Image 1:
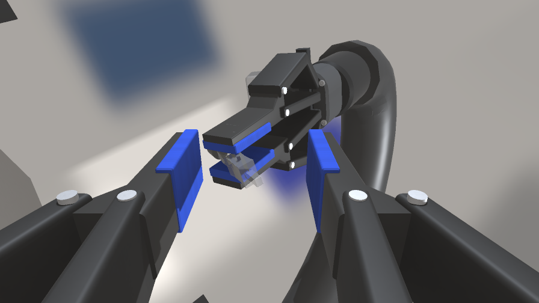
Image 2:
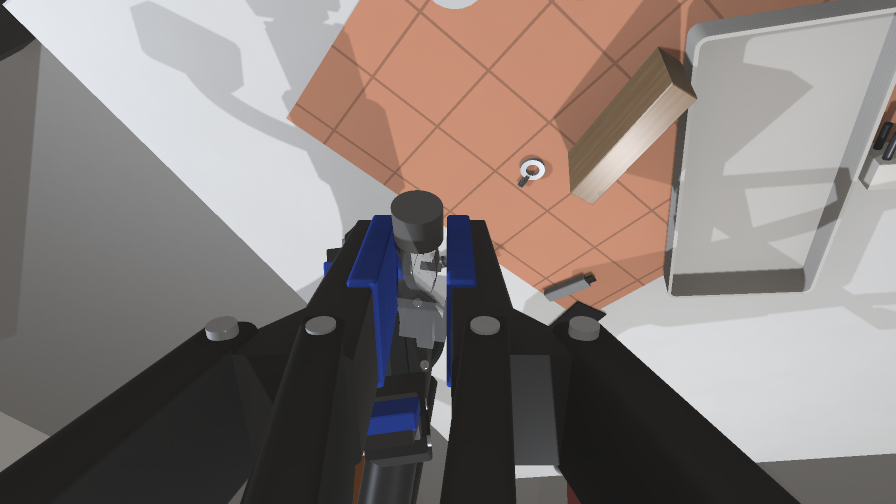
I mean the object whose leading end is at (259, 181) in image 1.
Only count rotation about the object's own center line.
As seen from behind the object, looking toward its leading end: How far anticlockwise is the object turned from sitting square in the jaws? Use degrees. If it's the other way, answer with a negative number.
-9
